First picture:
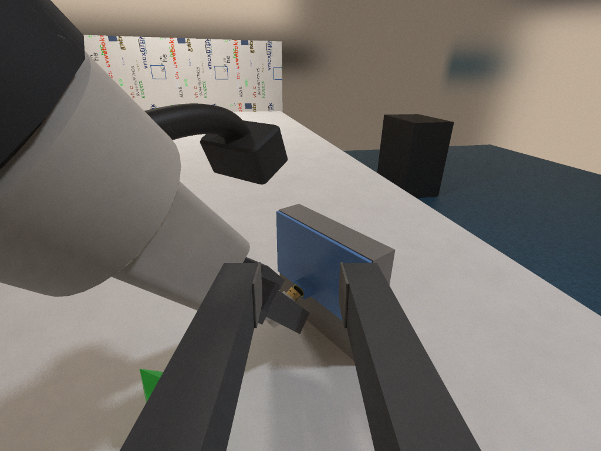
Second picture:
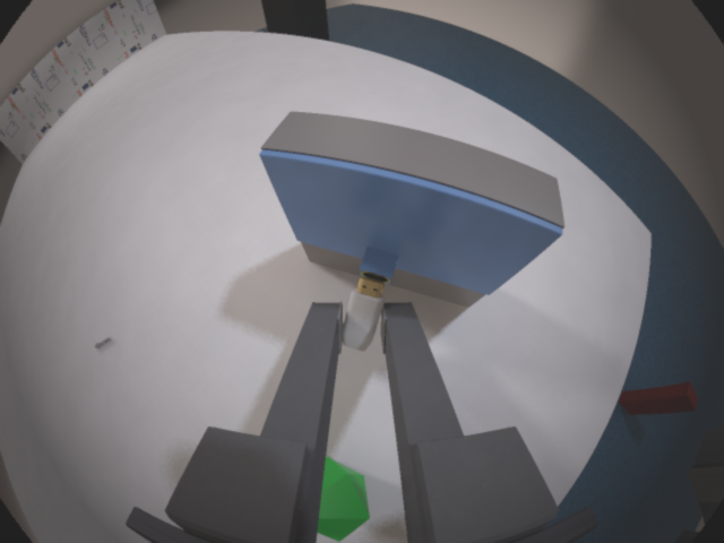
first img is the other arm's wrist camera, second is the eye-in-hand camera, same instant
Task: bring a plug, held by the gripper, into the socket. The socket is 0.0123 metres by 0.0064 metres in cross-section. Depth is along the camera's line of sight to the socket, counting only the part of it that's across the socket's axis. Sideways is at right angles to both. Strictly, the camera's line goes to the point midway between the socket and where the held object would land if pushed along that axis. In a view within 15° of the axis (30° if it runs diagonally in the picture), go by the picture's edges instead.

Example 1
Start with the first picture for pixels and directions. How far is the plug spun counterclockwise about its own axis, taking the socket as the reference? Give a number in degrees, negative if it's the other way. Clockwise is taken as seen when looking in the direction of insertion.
-1
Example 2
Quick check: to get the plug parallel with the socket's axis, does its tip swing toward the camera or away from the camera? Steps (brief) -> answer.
If it were straight, the plug would be seen about 60° from end-on
It's seen about 84° from end-on
Its tail end leans 84 - 60 = 24° away from the camera, so its tip points toward the camera
So: Away
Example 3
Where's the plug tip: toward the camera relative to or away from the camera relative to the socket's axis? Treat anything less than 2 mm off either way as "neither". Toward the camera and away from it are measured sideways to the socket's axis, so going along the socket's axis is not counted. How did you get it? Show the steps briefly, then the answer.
The first picture: tip at [296, 291], socket at [298, 290]
The second picture: tip at [372, 280], socket at [375, 277]
Let g be the gap along the axis, d the offset away from the first picture's camera, and s the offset downward in the first picture
s ≈ -0.5 mm
In the first picture it looks 1.8 mm out along the axis: 0.87 g + 0.5 d = 1.8
In the second picture it looks -0.9 mm across the axis (right is positive): -0.65 d + 0.76 s = -0.9
Solving: g = 1.6 mm, d = 0.8 mm
So: neither
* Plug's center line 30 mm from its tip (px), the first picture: [272, 318]
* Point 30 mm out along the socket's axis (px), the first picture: [269, 304]
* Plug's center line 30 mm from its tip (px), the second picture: [357, 336]
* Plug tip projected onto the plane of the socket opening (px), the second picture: [373, 276]
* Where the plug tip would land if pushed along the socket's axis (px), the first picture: [297, 290]
